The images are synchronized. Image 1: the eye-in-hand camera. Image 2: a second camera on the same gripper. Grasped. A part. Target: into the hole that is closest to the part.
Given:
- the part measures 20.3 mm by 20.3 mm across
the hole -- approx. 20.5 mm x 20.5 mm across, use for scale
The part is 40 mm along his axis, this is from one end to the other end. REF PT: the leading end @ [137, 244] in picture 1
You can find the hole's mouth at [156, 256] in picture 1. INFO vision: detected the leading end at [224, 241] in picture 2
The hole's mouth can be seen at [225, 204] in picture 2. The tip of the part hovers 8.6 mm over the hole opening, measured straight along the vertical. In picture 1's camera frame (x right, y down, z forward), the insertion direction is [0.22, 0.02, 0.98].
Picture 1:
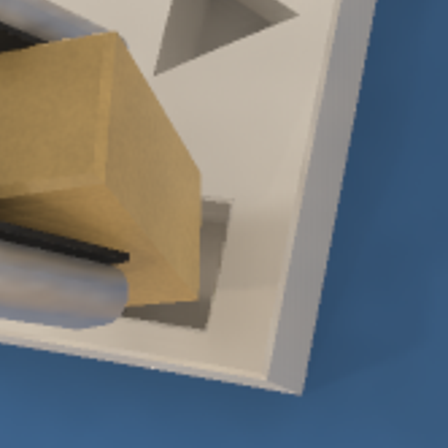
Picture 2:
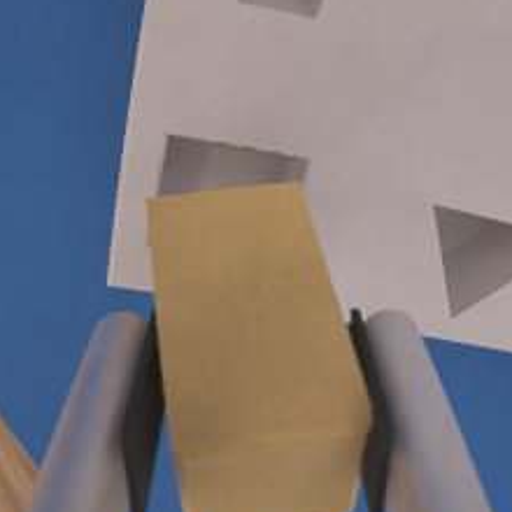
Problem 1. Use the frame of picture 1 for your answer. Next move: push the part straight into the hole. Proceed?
No. Tilt the part's rear end 8.9° toward the bottom of the picture, pivoting on its leading end. Twist it 13.3° clockwise, as seen from its rear end. Then push it straight in.
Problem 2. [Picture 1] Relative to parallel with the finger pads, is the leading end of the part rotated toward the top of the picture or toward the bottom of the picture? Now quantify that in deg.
8.8° down
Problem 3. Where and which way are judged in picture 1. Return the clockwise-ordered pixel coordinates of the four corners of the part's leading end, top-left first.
[85, 197], [196, 183], [194, 296], [77, 306]
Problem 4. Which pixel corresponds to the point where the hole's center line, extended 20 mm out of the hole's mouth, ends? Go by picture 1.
[108, 225]
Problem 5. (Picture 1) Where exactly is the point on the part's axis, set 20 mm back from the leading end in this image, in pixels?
[88, 187]
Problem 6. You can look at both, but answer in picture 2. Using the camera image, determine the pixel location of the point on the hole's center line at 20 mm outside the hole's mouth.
[222, 297]
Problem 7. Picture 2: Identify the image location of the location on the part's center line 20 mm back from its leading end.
[245, 348]
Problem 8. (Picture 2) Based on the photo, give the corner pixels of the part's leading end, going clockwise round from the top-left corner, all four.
[153, 198], [289, 183], [286, 279], [166, 293]
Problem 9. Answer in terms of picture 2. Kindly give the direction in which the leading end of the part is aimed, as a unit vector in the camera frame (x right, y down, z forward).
[-0.15, -0.80, 0.58]
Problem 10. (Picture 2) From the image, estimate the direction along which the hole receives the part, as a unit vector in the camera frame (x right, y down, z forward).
[0.00, -0.79, 0.61]
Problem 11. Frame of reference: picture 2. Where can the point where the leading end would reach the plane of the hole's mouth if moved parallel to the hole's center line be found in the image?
[225, 204]
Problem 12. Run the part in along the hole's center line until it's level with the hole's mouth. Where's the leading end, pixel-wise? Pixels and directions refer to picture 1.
[156, 256]
